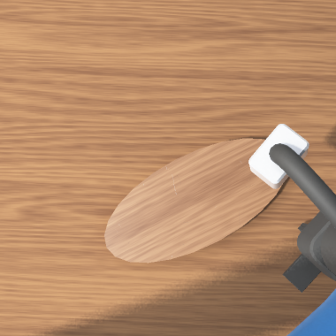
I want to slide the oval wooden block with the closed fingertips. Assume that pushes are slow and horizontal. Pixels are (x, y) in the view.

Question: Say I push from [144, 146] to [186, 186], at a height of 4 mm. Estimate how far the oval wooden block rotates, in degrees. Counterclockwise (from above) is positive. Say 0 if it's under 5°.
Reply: 0
